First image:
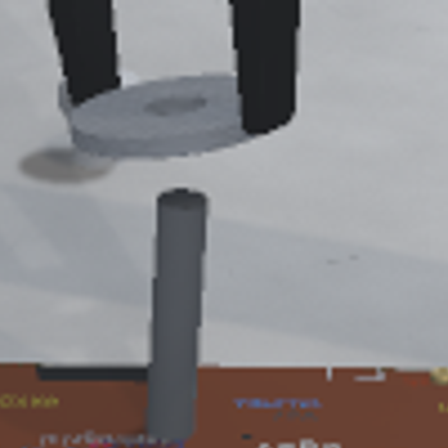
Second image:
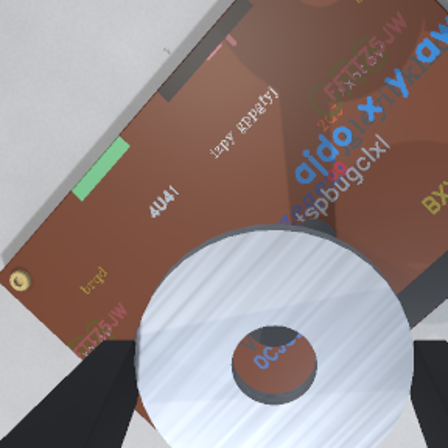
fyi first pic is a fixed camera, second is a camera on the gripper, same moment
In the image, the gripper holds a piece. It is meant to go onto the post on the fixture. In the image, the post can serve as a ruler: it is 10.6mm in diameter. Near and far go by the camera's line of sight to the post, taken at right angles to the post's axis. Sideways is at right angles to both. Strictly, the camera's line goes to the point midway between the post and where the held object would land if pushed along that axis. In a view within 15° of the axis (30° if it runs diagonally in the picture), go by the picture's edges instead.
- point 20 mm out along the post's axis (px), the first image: (188, 105)
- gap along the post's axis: 14.4 mm
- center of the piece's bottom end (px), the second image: (274, 355)
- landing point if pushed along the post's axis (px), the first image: (173, 193)
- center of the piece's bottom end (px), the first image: (177, 126)

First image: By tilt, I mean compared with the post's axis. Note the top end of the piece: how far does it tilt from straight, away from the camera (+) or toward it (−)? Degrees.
6°
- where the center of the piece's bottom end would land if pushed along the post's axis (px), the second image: (289, 323)
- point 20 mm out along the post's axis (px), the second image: (247, 364)
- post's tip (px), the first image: (182, 199)
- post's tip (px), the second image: (272, 319)

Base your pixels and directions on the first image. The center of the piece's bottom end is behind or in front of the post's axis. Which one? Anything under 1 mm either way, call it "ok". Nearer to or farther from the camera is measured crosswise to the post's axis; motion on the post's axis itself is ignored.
behind

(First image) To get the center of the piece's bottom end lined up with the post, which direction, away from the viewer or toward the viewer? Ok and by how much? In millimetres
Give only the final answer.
2.5 mm toward

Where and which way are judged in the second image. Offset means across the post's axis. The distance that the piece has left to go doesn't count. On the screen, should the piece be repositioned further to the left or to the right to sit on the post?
It should be repositioned further to the left.
